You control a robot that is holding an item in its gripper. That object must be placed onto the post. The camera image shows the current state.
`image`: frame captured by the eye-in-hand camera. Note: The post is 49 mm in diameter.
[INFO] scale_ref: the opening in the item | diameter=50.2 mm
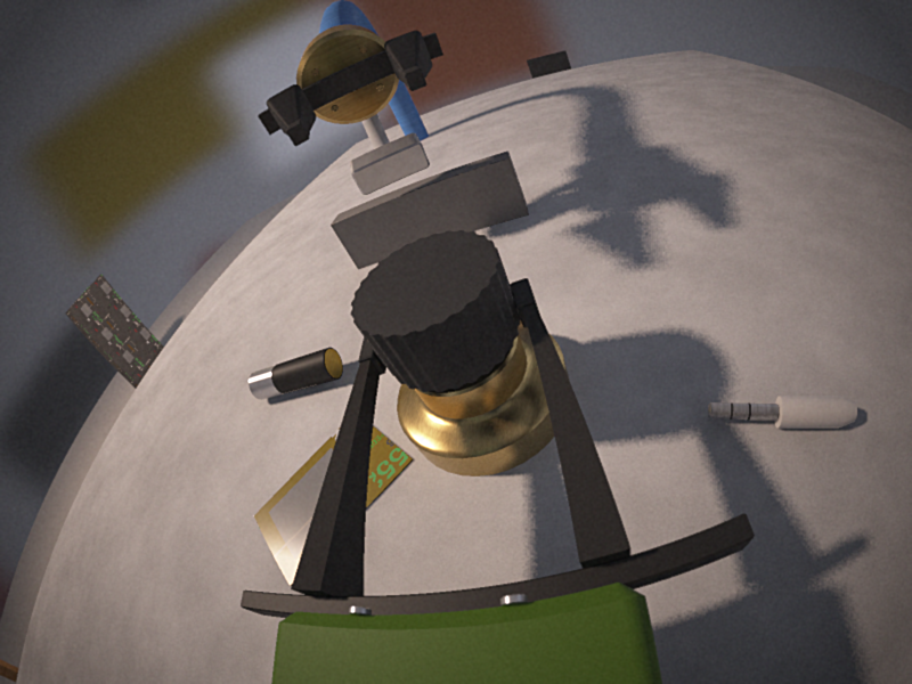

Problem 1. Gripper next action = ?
Tilt the item's tail end 3° away from the camera, pivoting on its lower end. Then push it straight on.
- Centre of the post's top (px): [458, 346]
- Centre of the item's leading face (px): [450, 333]
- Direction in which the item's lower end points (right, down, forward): [0.34, 0.66, 0.67]
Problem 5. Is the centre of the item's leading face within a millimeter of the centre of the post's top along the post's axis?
No
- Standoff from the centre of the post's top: 7.7 mm
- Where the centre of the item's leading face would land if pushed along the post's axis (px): [458, 346]
